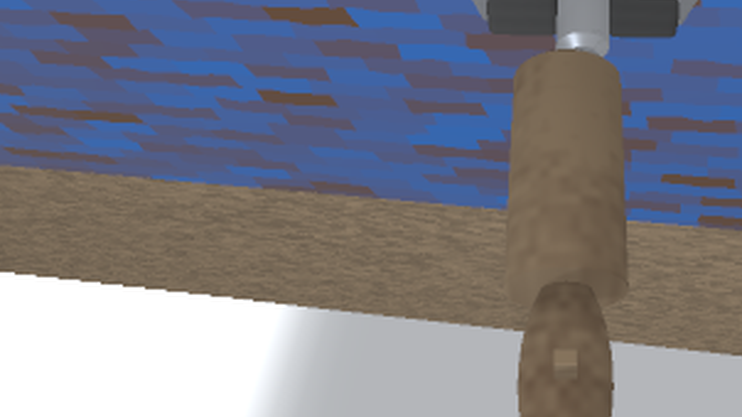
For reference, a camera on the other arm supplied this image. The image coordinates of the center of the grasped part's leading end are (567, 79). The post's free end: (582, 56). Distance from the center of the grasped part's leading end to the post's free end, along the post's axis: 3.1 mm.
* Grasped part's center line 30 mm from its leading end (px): (565, 405)
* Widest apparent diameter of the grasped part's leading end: 107 px
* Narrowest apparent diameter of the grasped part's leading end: 60 px
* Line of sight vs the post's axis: 56°
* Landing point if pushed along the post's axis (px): (568, 52)
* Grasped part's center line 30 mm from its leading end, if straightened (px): (556, 409)
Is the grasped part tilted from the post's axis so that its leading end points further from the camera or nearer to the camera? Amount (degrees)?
Further, 3°
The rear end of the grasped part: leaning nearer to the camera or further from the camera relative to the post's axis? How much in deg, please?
Nearer, 3°
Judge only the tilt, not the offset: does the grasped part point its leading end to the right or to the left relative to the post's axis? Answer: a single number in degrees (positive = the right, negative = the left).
-1
